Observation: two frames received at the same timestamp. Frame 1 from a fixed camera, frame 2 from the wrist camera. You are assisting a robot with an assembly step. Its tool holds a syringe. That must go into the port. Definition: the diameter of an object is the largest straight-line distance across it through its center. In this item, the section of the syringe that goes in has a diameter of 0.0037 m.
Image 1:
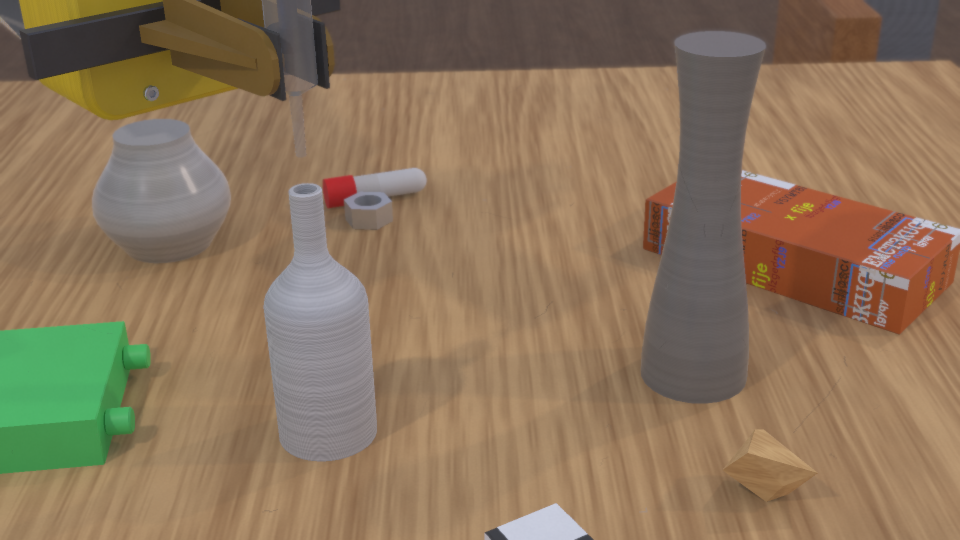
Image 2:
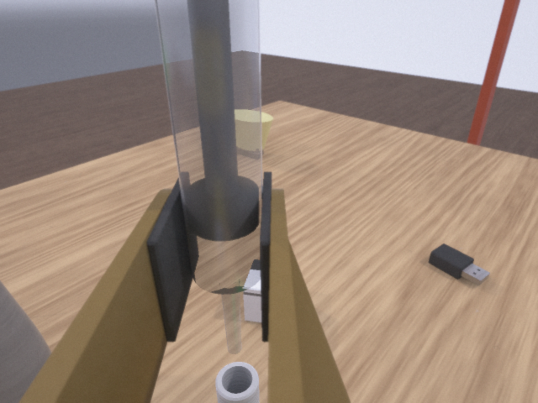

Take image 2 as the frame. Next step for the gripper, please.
It's lined up and straight, so guide it straight in.
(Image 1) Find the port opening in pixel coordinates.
(305,189)
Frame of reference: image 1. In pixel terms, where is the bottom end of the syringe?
(301,155)
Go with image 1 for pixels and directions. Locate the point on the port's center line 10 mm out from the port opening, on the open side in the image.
(302,158)
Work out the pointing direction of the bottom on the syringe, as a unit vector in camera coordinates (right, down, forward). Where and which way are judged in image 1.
[0.02, 0.89, 0.46]
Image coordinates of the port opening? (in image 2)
(237,379)
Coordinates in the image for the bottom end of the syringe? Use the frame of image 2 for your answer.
(234,348)
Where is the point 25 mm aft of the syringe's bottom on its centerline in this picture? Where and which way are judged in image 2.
(227,255)
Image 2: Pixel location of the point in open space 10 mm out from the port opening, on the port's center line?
(234,349)
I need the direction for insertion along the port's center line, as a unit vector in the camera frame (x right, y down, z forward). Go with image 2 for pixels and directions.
[0.00, 0.87, 0.49]
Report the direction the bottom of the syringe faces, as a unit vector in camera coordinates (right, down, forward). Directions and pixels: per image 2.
[0.00, 0.87, 0.49]
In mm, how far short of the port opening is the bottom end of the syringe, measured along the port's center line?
11 mm
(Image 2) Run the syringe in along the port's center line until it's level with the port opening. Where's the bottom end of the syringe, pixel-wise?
(237,380)
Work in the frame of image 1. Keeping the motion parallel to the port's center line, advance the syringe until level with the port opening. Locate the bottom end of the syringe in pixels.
(304,189)
